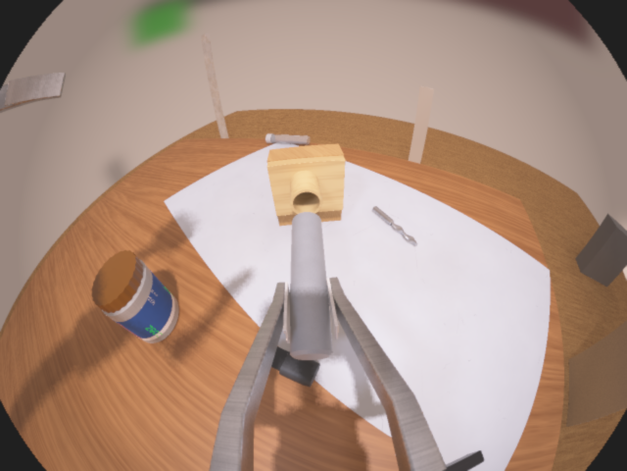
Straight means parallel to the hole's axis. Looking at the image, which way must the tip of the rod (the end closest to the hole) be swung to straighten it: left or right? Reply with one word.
left
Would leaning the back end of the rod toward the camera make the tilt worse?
No
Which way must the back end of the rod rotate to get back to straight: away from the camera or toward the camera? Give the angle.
Toward the camera, 3°
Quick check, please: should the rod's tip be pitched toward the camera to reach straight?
No
